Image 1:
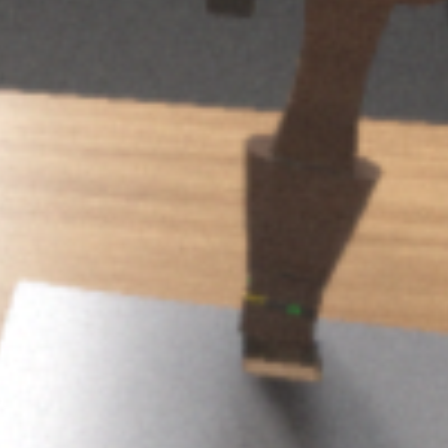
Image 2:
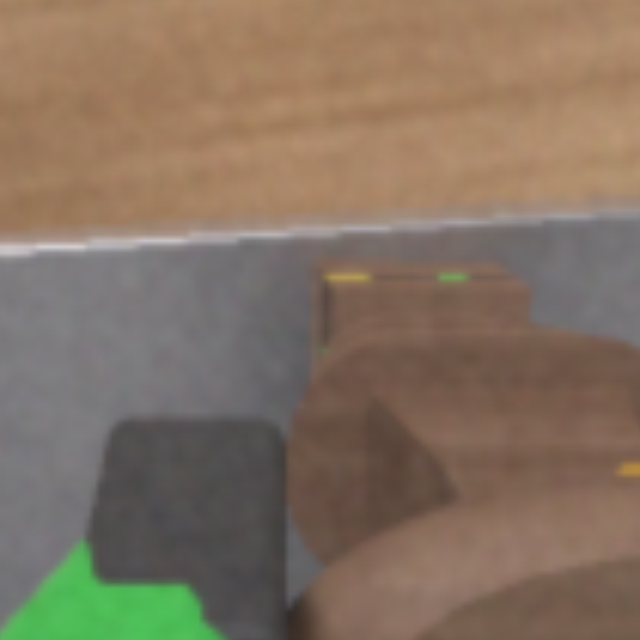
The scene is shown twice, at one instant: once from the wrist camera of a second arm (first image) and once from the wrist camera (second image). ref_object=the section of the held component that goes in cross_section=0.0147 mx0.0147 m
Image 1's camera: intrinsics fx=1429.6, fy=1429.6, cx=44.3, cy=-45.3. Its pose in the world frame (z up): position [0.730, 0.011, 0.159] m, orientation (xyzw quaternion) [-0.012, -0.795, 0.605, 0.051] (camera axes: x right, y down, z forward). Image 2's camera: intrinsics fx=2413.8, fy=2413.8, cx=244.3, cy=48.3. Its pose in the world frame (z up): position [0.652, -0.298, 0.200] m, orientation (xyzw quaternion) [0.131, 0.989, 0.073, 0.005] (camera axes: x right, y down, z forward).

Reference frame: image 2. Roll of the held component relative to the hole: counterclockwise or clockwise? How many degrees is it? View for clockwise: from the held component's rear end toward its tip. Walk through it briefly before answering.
Across its tip, its midline runs from [314, 350] to [486, 350]
Matched to the hole, that would run from [314, 357] to [486, 342]
So it's rolled about 5° clockwise
Final answer: Clockwise, 5 deg
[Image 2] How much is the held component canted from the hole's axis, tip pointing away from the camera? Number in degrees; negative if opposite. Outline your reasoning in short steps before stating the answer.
Tip at [400, 350]
50 mm back along its center line: [539, 519]
If it were straight, that would be at [462, 576]
The difference has a component of 33.9 px towards the camera
At about 16.11 px/mm, that's 33.9 / 16.11 = 2.1 mm
Its rear end leans asin(2.1 / 50) = 2° that way, so its tip points away from the camera
Final answer: +2
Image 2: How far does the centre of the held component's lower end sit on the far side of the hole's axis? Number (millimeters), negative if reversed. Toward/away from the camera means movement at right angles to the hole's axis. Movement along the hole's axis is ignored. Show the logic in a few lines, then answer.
Image 2: tip at [400, 350], hole at [420, 433]
Image 1: tip at [275, 327], hole at [282, 355]
Let g be the gap along the axis, d the offset away from image 2's camera, and s the offset to the right in image 2
s ≈ 0.2 mm
In image 2 it looks -6.7 mm out along the axis: 0.31 g + 0.95 d = -6.7
In image 1 it looks 5.3 mm out along the axis: 0.87 g - 0.47 d + 0.15 s = 5.3
Solving: g = 1.9 mm, d = -7.7 mm
Final answer: -7.7
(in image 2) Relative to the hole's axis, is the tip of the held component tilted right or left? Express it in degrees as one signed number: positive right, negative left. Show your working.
Tip at [400, 350]
50 mm back along its center line: [539, 519]
If it were straight, that would be at [462, 576]
The difference has a component of 89.6 px right
At about 16.85 px/mm, that's 89.6 / 16.85 = 5.3 mm
Its rear end leans asin(5.3 / 50) = 6° that way, so its tip points left
Final answer: -6
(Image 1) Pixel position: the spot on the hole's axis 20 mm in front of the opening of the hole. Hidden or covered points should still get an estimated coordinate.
[293, 264]
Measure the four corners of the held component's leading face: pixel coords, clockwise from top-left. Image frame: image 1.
[243, 304], [309, 321], [308, 350], [239, 333]
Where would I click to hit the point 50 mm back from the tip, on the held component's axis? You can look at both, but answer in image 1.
[326, 95]
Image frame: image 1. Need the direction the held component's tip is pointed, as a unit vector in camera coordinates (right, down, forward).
[-0.17, 0.96, 0.21]
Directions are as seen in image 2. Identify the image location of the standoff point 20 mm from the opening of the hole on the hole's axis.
[442, 516]
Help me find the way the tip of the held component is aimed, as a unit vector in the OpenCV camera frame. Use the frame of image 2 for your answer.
[-0.10, -0.08, 0.99]
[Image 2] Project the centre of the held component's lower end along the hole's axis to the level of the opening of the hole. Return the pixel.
[399, 343]
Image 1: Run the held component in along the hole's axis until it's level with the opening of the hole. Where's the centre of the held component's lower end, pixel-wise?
[274, 335]
